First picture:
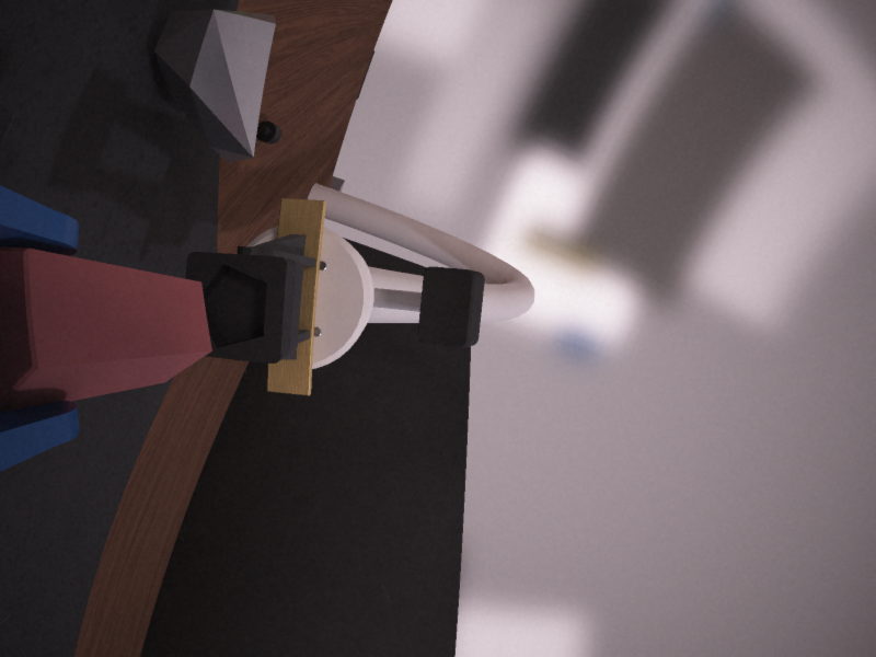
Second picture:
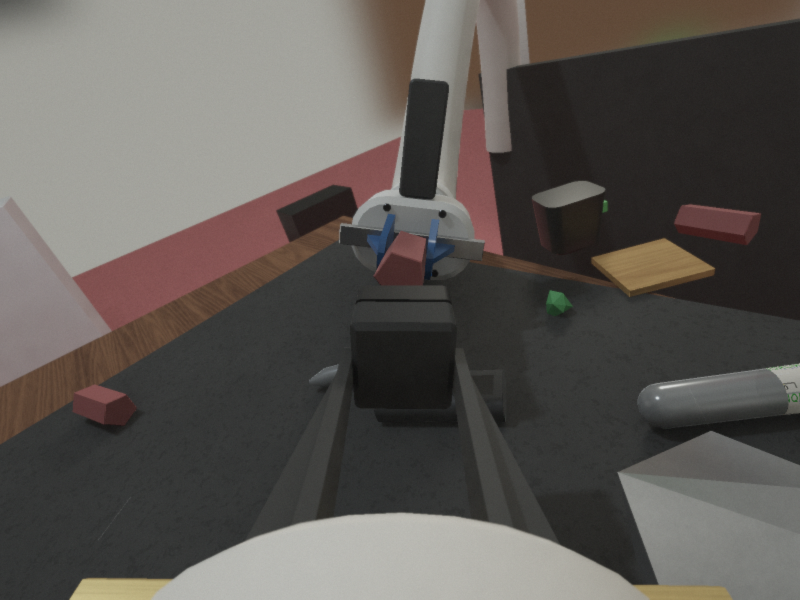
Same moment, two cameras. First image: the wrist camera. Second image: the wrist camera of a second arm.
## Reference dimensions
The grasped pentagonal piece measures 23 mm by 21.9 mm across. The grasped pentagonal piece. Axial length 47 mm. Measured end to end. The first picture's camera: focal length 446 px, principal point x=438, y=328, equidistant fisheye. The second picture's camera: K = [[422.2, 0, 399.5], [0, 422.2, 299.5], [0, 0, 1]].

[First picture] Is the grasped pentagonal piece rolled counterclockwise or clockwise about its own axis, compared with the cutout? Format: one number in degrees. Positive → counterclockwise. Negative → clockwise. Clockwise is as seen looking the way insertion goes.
16
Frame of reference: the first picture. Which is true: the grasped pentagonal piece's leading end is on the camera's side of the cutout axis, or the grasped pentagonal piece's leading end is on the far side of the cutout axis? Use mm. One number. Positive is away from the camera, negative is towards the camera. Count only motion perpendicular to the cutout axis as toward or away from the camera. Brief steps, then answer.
The first picture: tip at x=170, y=325, cutout at x=231, y=306
The second picture: tip at x=399, y=277, cutout at x=403, y=326
Let g be the gap along the axis, d the offset away from the first picture's camera, and s the offset downward in the first picture
s ≈ 1.9 mm
In the first picture it looks 14.1 mm out along the axis: 0.36 g + 0.93 d - 0.02 s = 14.1
In the second picture it looks 22.1 mm out along the axis: 0.51 g - 0.83 d + 0.2 s = 22.1
Solving: g = 41.3 mm, d = -0.8 mm
So: -0.8
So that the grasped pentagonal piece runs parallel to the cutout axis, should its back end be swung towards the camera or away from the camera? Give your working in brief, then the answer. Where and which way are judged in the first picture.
If it were straight, the grasped pentagonal piece would be seen about 29° from end-on
It's seen about 34° from end-on
Its back end leans 34 - 29 = 5° away from the camera, so its tip points towards the camera
So: towards
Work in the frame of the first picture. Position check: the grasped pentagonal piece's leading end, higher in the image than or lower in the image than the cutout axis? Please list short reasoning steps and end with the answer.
Tip at x=170, y=325, cutout at x=231, y=306
Gap along the axis ≈ 41.2 mm
Pushed straight in, it lands at x=234, y=313
Its miss has a component of 6.4 px down in the image
Scale that way ≈ 3.36 px/mm
Offset = 6.4 / 3.36 = 1.9 mm
So: lower
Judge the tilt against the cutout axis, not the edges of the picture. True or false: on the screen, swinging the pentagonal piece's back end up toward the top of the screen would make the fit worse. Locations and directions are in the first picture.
True
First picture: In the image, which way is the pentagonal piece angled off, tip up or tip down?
Tip down
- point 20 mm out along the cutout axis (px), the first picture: x=205, y=311
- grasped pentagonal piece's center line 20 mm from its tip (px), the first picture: x=110, y=325
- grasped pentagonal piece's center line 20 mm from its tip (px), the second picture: x=403, y=264
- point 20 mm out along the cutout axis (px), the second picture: x=403, y=300
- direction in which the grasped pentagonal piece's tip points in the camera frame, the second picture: [-0.10, 0.36, -0.93]
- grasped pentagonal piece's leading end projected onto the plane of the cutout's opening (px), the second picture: x=398, y=324
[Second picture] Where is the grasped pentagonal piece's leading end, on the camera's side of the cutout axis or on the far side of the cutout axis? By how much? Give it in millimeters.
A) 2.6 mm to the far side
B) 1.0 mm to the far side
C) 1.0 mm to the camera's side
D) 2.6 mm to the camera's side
C
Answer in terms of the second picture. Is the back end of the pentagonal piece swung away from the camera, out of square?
Yes
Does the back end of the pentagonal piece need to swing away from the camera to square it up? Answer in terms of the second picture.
No
